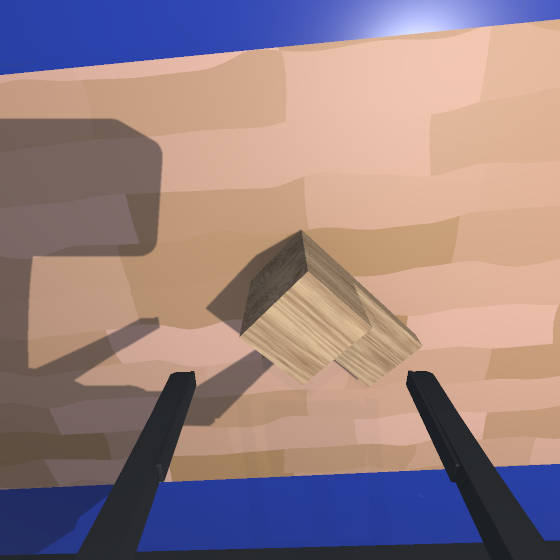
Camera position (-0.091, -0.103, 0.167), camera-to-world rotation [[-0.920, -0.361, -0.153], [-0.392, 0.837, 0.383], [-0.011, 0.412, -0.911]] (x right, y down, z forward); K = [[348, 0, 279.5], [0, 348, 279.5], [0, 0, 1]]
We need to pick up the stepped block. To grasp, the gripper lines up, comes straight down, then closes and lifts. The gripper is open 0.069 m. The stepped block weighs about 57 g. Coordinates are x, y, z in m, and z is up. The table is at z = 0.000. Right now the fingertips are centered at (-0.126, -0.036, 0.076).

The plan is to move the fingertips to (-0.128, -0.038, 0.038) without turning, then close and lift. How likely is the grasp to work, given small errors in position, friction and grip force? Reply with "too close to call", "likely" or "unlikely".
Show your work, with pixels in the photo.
Open fingertips: (222, 314) and (385, 313)
Their height above the table: 0.038 m
Way in: clear.
The fingers overlap it by 0.015 m from their tips.
Width at the pads: 0.050 m
Once gripped, the pads press on it head-on.
Weight: about 57 g
Center of mass: (318, 310), 0.011 m horizontally from the middle of where it's gripped
The pads can hold that.
Answer: likely

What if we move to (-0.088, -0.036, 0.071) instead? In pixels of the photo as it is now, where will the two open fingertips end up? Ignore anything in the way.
(86, 329) and (298, 328)

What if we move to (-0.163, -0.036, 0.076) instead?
(298, 411) and (499, 411)
